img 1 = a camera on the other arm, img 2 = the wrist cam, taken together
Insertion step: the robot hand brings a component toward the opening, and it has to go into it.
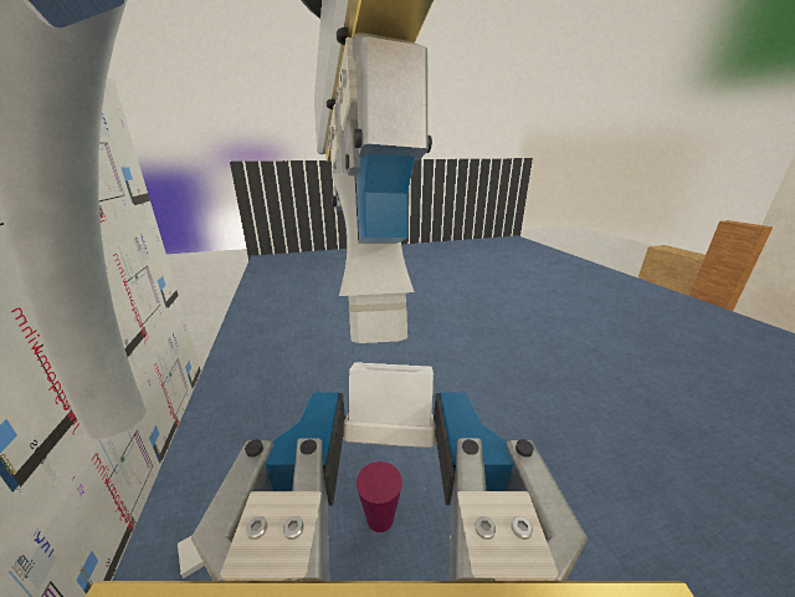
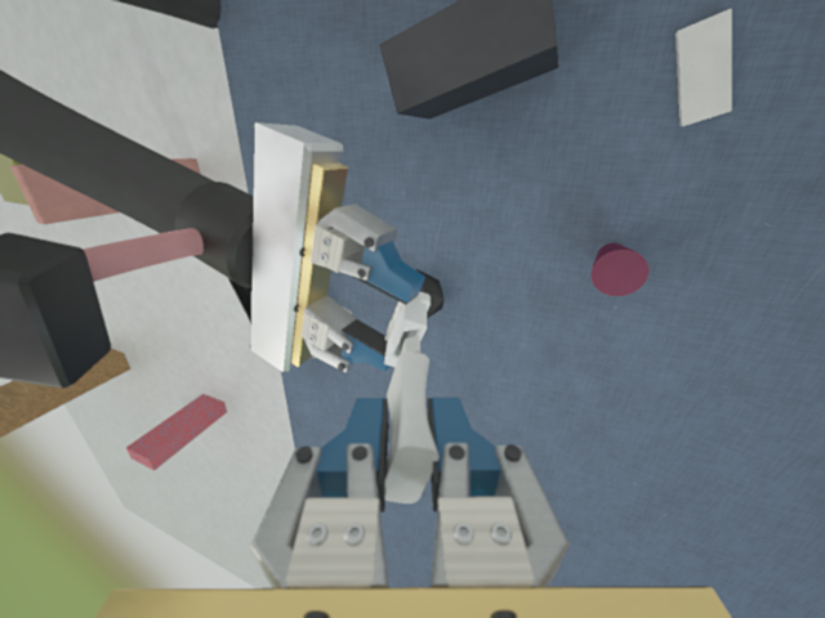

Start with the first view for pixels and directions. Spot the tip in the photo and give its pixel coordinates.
(379, 341)

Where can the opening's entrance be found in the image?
(392, 368)

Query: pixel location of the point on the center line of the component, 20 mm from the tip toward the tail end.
(376, 284)

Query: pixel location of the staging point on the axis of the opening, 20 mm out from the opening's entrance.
(394, 312)

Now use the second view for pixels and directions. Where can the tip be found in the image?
(407, 352)

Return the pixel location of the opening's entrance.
(404, 346)

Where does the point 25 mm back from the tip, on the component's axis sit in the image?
(407, 394)

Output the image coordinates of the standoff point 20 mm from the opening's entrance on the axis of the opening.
(402, 377)

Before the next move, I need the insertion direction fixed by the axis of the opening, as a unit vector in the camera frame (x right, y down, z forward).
[0.06, -0.58, 0.82]

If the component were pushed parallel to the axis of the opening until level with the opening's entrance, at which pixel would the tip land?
(408, 338)

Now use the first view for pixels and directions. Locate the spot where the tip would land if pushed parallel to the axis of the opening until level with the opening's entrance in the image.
(378, 367)

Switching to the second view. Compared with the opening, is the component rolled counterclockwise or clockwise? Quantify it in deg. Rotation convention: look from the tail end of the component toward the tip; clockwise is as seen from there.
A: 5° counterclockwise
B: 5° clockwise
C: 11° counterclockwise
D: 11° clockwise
A

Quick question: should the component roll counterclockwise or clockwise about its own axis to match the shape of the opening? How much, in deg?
5° clockwise

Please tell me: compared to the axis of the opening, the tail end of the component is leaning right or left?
right

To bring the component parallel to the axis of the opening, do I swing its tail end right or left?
left

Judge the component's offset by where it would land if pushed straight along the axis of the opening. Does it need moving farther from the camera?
Yes.

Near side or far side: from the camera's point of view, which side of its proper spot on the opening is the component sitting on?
Near side

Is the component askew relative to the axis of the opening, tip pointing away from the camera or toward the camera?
away

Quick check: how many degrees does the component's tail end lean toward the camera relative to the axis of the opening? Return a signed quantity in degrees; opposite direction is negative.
5

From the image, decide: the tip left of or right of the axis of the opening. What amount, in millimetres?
1 mm right

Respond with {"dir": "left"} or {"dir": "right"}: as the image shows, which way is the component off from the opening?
{"dir": "right"}
